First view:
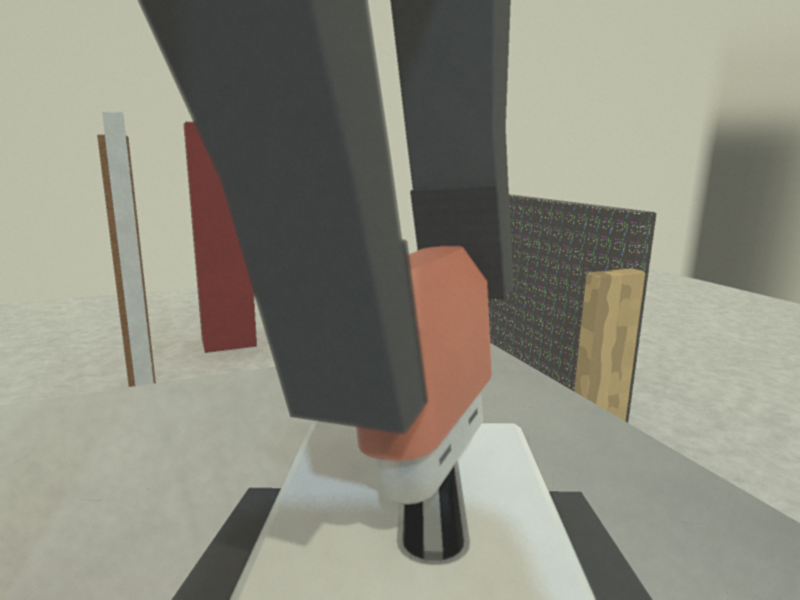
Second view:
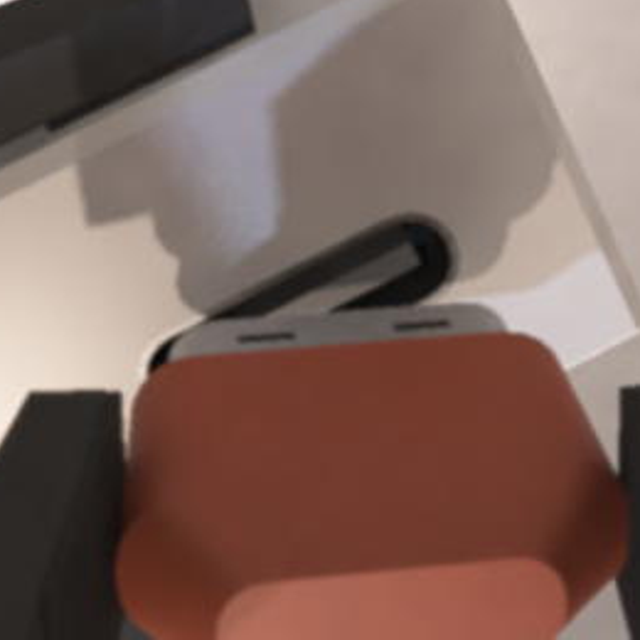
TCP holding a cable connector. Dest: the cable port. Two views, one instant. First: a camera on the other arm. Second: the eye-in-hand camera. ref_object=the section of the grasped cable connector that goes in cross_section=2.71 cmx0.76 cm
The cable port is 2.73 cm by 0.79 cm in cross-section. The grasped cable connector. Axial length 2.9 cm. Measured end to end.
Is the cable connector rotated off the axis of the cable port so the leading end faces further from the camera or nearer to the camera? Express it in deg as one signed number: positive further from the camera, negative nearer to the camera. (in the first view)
+1.5

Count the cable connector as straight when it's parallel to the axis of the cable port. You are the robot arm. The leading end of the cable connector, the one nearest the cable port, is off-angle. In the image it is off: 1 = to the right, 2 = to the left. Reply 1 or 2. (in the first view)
1

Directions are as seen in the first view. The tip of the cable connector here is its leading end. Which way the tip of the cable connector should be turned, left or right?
It should be turned to the left.

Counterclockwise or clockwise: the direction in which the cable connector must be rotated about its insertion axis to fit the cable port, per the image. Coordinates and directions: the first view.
counterclockwise

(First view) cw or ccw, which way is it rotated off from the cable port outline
cw

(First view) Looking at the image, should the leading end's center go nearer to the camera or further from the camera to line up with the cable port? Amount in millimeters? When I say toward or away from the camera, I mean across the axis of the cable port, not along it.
Nearer, 2.3 mm

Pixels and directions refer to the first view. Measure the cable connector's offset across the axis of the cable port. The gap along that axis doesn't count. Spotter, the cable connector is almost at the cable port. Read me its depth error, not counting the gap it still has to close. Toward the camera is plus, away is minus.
-2.3 mm
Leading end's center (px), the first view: (437, 451)
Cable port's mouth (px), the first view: (431, 496)
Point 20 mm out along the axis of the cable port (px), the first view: (433, 365)
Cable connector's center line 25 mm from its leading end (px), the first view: (423, 285)
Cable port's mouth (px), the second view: (300, 317)
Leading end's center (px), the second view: (340, 354)
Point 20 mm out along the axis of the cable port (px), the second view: (339, 481)
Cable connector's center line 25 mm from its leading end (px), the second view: (384, 573)
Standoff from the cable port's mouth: 6.0 mm
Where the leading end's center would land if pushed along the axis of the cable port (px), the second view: (329, 312)
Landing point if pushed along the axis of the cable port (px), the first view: (436, 488)

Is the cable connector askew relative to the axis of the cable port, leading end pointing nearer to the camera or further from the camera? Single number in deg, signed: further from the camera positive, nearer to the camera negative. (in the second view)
+4.9
